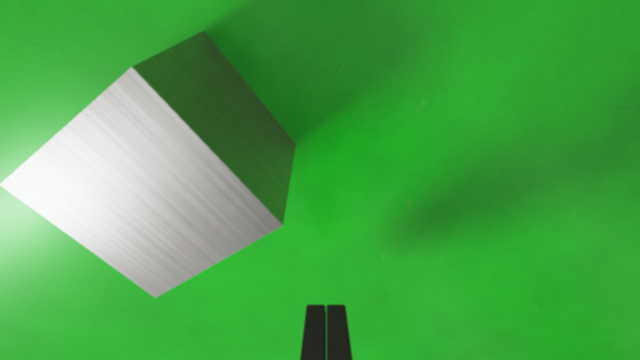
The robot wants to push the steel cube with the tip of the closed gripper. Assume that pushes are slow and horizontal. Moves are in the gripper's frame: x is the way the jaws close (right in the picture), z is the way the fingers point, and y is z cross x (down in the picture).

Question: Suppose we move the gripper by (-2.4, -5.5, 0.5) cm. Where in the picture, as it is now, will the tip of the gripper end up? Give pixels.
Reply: (241, 198)

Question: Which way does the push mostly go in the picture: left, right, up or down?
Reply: up

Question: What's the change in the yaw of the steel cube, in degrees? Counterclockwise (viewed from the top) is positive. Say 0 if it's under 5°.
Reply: 21
